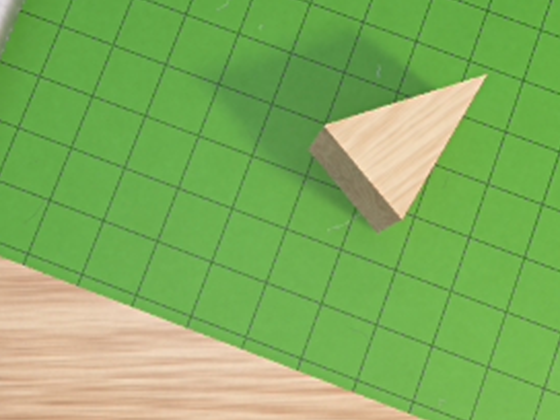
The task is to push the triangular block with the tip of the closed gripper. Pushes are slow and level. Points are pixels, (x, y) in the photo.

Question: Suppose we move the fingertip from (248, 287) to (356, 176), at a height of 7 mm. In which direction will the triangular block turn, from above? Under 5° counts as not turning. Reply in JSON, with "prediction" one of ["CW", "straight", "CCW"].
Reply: {"prediction": "straight"}
